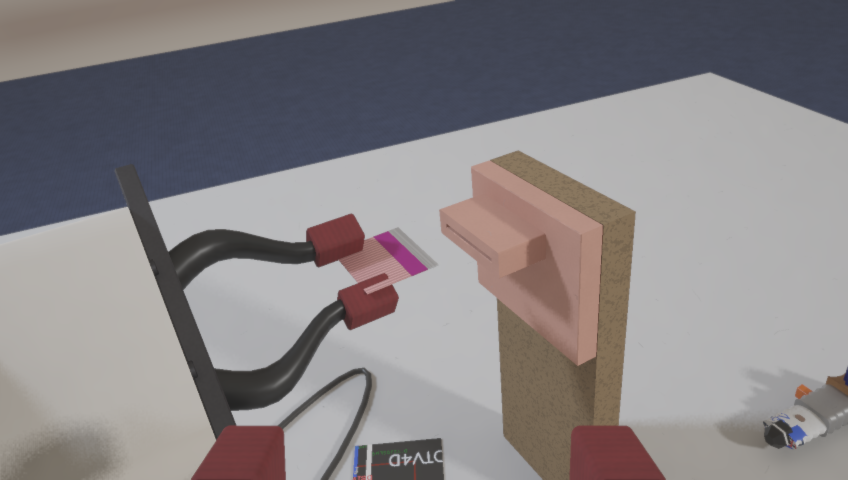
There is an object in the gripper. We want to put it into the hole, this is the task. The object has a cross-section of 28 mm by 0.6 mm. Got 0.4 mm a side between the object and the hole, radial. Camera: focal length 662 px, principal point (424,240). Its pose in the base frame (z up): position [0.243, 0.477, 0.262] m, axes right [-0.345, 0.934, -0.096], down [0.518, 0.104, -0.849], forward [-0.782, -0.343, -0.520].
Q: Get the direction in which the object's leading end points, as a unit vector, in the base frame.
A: [-0.76, 0.64, 0.01]
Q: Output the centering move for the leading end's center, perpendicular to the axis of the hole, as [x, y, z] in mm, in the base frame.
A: [2.1, 2.5, -4.0]
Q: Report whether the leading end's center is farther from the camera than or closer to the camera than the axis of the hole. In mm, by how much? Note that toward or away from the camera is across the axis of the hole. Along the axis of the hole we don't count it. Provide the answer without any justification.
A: Farther, 0.3 mm
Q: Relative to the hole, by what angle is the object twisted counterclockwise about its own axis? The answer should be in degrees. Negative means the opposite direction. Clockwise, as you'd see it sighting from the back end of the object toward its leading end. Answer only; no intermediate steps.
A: -2
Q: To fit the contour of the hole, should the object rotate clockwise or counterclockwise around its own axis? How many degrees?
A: Counterclockwise, 2 degrees
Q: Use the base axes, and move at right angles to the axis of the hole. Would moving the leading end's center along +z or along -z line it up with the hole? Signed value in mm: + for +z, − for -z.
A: -4.0
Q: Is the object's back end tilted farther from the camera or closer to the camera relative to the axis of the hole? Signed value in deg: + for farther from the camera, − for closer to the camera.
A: 0
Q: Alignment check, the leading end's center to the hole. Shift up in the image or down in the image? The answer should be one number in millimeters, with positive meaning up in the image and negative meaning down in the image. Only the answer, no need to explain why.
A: -5.2
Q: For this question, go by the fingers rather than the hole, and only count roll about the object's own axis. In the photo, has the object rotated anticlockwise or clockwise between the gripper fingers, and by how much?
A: It has rotated 29° anticlockwise between the fingers.
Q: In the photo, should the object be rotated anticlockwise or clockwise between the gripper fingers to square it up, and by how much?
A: It should be rotated 29° clockwise between the fingers.
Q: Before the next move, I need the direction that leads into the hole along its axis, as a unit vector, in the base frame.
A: [-0.76, 0.65, 0.00]
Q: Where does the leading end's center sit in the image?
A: (417,245)
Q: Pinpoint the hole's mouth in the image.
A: (467,242)
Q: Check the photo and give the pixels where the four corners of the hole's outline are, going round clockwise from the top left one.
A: (446,224), (490,258), (491,262), (446,227)
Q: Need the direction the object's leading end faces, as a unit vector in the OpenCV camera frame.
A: [0.86, -0.34, 0.37]
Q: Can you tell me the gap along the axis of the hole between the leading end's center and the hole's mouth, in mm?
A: 17.9 mm
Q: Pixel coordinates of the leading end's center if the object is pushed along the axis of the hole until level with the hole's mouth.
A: (461,228)
